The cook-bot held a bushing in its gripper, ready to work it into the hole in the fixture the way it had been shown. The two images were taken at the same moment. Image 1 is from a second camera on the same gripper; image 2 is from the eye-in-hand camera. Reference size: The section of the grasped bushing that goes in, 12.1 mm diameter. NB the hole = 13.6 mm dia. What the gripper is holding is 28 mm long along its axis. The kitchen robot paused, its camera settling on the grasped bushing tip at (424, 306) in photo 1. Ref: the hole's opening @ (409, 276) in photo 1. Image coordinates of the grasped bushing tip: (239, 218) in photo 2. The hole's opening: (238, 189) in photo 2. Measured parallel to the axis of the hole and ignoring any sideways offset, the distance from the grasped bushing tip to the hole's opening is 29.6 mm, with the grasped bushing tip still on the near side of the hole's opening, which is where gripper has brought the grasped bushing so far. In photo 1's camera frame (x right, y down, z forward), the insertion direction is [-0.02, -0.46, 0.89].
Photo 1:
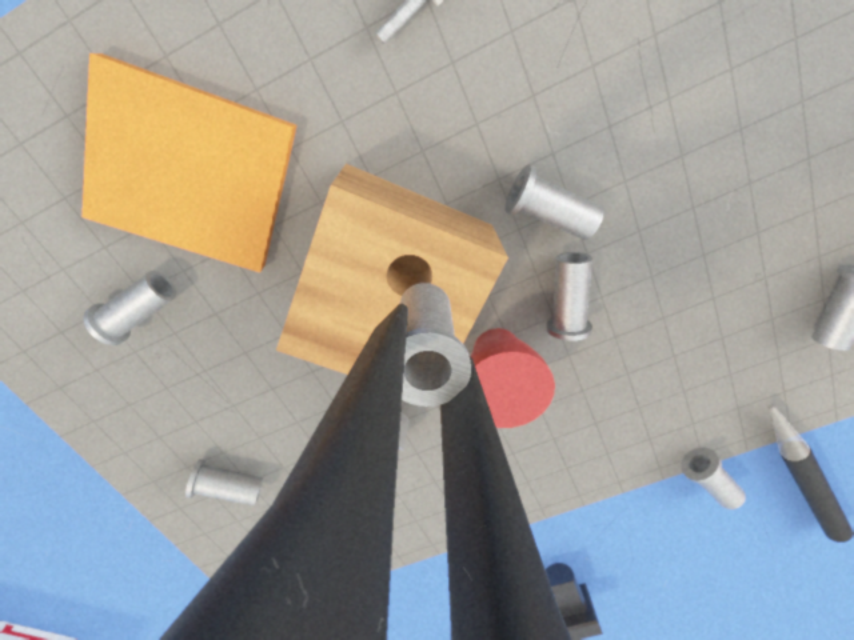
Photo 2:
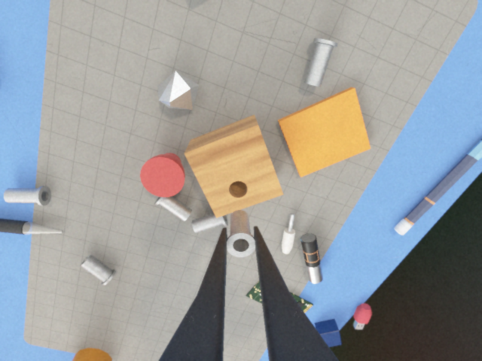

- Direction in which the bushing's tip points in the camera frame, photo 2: [-0.03, -0.42, 0.90]
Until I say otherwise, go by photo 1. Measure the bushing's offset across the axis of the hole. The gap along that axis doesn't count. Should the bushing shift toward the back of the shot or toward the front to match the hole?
Toward the back
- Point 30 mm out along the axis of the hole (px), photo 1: (408, 323)
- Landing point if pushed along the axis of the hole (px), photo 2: (238, 196)
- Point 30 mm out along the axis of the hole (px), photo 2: (239, 210)
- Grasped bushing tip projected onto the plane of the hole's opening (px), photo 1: (422, 262)
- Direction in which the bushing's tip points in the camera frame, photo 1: [-0.02, -0.46, 0.89]
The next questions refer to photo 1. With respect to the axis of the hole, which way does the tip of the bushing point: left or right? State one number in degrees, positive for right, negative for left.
0
